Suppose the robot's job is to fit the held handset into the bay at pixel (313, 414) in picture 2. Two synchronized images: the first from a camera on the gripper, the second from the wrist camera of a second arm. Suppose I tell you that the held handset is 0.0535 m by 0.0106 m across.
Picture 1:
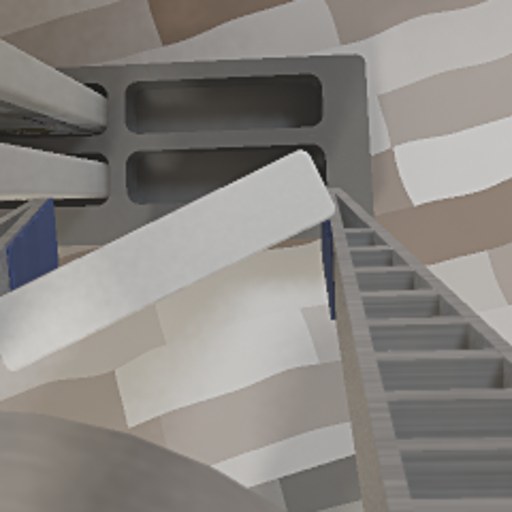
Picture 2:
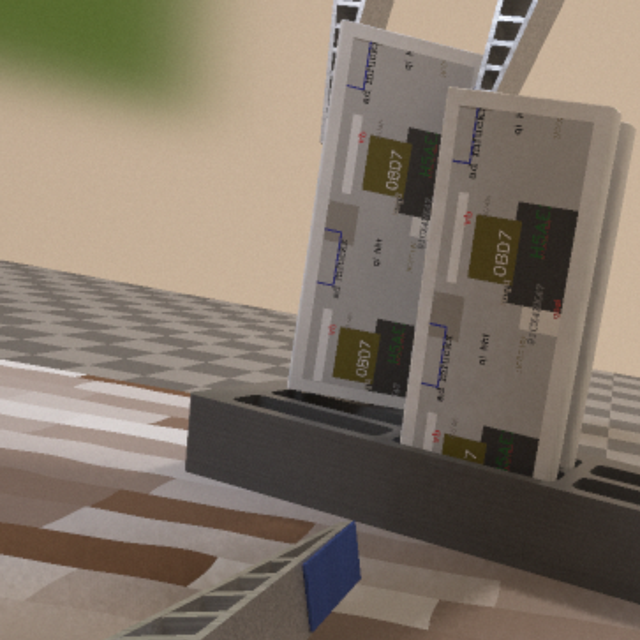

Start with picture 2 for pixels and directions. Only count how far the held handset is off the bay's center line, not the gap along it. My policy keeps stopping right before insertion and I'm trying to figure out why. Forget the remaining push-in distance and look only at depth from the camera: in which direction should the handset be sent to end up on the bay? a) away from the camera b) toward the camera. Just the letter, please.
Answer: b
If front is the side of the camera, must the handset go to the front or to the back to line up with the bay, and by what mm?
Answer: To the front, 27.6 mm.
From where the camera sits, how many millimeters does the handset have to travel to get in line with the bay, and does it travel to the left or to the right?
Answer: 15.7 mm, to the left
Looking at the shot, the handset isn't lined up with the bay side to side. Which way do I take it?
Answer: Left
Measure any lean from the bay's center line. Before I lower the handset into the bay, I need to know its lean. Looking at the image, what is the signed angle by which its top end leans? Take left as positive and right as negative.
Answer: -2°
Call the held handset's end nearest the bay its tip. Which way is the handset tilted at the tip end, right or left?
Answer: Left
